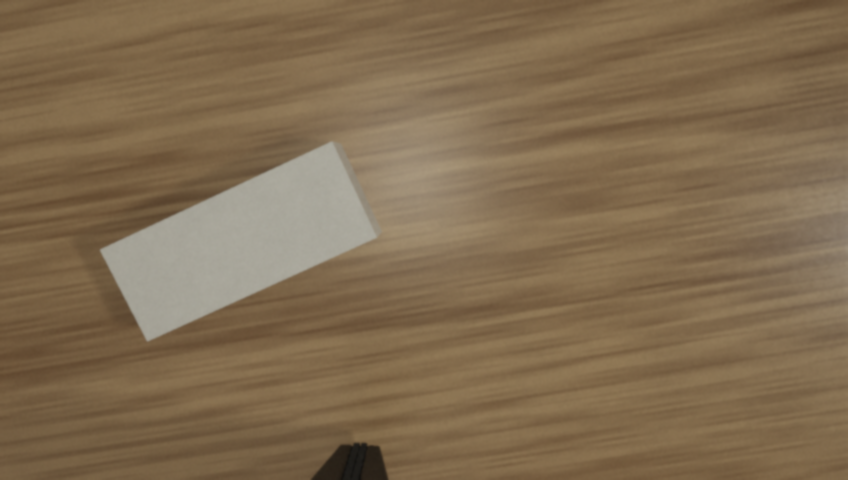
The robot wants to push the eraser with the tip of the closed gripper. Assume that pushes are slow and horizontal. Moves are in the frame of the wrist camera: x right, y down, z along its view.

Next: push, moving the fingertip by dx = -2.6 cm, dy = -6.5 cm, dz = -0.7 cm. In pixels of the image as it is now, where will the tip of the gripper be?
(244, 199)

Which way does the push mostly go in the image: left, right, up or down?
up

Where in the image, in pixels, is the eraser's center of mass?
(246, 240)

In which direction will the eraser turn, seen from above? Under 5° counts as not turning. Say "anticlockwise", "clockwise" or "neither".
anticlockwise

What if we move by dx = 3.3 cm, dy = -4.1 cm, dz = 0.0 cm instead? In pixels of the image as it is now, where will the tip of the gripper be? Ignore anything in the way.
(496, 299)
